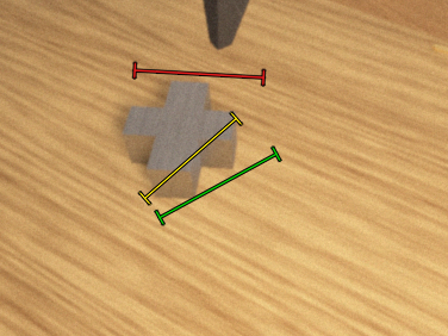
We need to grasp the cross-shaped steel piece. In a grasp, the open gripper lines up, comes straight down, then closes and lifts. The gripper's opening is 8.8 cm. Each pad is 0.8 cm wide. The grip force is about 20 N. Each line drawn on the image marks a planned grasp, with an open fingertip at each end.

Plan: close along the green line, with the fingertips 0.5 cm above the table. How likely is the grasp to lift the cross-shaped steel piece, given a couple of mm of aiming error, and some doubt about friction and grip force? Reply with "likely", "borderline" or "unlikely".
unlikely
